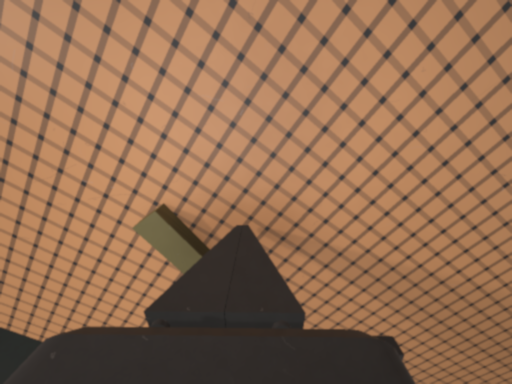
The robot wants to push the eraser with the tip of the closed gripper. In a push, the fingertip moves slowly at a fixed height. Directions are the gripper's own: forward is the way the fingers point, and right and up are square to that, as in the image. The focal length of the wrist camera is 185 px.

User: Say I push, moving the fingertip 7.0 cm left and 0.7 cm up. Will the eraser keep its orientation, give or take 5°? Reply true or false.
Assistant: false

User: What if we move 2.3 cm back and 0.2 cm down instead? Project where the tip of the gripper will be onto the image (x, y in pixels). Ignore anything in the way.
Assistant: (239, 252)

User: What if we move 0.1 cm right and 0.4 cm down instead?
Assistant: (245, 232)
